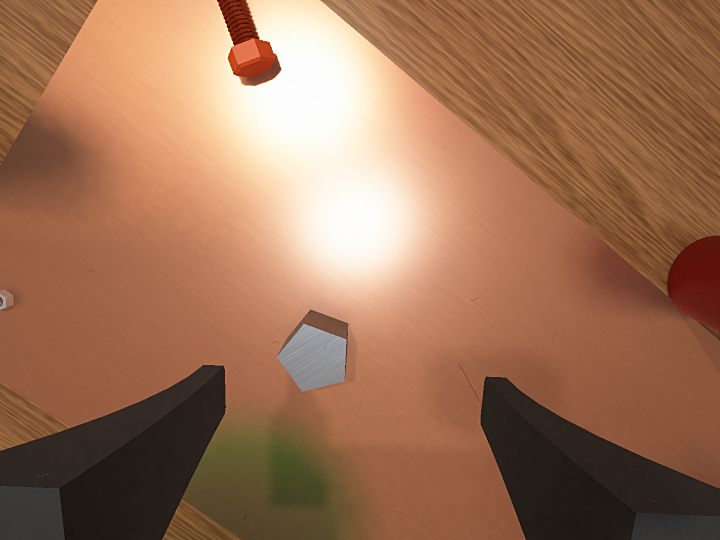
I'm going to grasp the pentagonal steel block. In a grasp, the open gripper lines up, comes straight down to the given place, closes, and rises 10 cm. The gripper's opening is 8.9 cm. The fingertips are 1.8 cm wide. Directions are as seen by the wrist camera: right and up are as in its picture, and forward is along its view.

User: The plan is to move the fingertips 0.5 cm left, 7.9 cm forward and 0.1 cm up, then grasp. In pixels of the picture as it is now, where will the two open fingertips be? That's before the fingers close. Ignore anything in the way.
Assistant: (264, 344) and (429, 351)

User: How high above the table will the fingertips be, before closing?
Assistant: 0.9 cm

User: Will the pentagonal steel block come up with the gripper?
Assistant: Yes

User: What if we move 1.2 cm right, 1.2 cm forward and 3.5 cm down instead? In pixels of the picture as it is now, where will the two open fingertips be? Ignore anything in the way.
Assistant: (268, 472) and (504, 482)

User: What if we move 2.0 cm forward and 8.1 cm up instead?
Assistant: (241, 167) and (467, 177)

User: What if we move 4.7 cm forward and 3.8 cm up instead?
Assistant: (259, 276) and (451, 284)

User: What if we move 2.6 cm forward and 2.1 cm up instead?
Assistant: (246, 317) and (463, 326)

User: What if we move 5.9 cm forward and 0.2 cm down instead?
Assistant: (265, 356) and (445, 364)

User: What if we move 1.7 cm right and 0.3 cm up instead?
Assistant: (274, 380) and (531, 390)

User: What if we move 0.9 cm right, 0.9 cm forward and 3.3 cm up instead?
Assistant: (258, 293) and (499, 303)

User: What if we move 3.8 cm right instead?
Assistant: (335, 388) and (592, 399)
